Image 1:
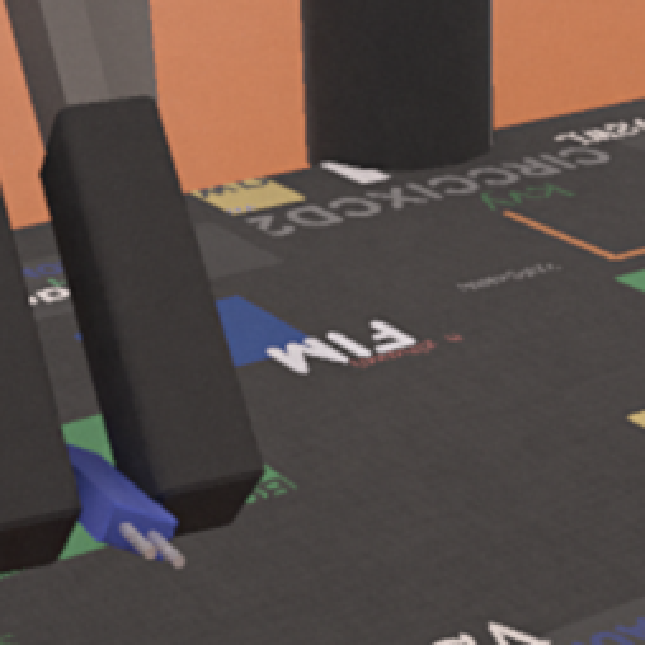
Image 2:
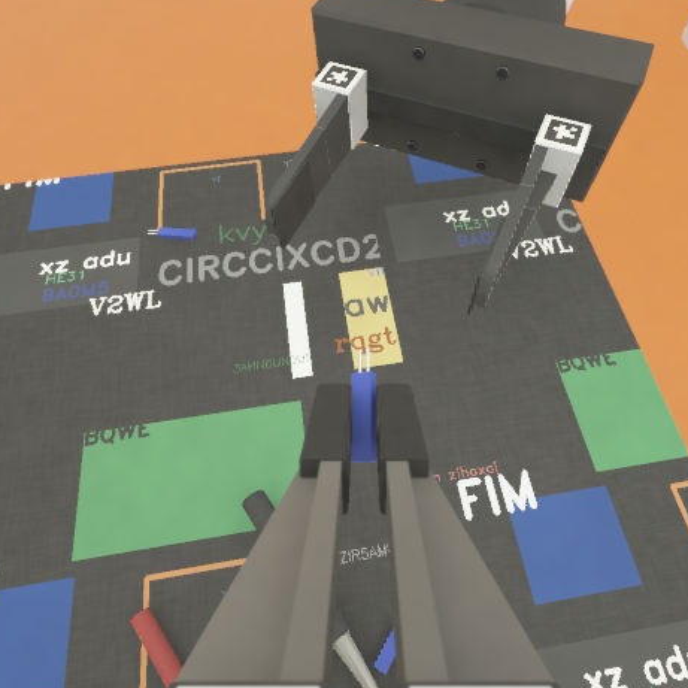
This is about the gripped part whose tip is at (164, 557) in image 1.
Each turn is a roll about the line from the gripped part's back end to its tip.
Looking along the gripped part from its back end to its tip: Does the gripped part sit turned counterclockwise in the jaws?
yes
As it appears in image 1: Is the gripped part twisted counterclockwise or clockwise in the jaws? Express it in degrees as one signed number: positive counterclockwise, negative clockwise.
-28
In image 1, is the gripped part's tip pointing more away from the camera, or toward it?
toward
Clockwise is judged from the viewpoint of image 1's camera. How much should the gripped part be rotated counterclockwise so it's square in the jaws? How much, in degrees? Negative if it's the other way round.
28
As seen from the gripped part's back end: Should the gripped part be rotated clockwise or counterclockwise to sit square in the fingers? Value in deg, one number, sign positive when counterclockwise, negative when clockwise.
-28
